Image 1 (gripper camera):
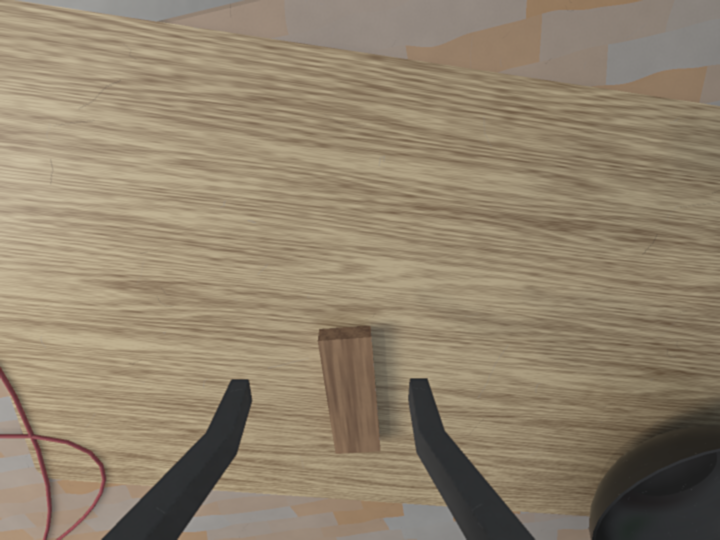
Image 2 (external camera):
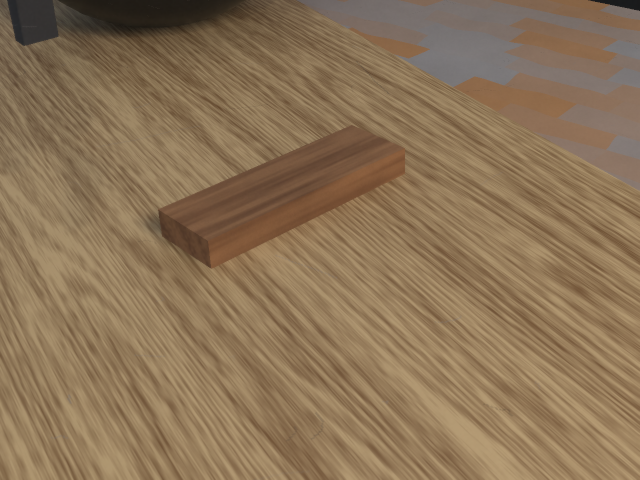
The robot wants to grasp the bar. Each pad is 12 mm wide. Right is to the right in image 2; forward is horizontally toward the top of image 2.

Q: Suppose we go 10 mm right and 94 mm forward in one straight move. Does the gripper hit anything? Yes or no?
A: No
